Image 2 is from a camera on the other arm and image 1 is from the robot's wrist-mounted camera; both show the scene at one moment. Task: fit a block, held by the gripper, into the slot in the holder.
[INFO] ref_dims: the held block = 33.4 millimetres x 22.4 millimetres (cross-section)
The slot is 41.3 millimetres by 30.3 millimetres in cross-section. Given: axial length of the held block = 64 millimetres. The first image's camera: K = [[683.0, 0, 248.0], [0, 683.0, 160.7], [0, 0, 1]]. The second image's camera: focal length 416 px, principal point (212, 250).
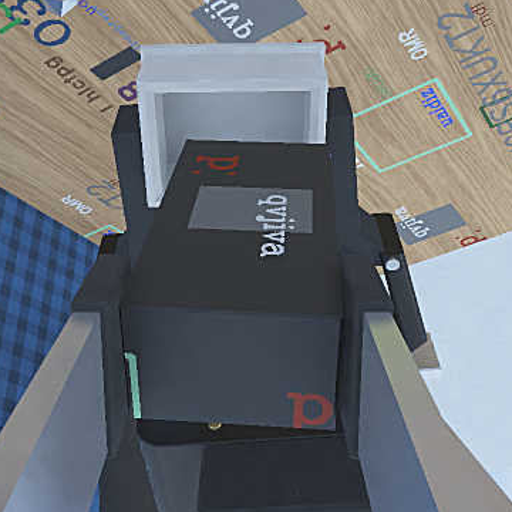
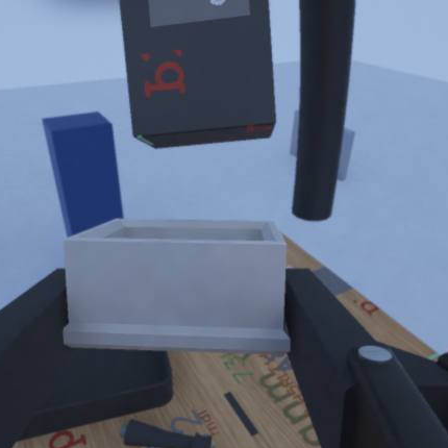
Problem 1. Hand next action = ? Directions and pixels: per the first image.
Swing the block's tail end 5° to the right and 4° away from the viewer, pivoting on its tip. Shift the block 5.9 mm to the left. Then slide it straight in.
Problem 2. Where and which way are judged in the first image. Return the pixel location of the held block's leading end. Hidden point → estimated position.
(257, 184)
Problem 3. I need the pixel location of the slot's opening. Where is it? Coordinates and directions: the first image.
(233, 146)
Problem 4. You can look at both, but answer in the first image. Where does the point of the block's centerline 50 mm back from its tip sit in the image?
(238, 313)
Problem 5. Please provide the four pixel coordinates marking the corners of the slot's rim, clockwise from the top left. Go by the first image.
(153, 96), (311, 93), (308, 193), (161, 195)
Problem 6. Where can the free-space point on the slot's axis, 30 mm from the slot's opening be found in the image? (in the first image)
(232, 206)
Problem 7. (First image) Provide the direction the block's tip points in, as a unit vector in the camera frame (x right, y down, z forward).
[0.08, -0.42, 0.91]
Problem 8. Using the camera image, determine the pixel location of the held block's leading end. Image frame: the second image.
(208, 138)
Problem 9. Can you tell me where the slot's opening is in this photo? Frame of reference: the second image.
(185, 228)
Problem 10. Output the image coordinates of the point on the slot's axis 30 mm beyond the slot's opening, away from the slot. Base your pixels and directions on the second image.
(184, 109)
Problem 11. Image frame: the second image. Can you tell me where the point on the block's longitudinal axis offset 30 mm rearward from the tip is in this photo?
(198, 15)
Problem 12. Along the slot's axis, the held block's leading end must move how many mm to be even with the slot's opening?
23.3 mm
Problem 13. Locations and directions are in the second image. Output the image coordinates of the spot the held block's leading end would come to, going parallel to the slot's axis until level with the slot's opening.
(207, 227)
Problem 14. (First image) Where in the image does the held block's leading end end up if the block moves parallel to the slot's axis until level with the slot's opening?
(255, 140)
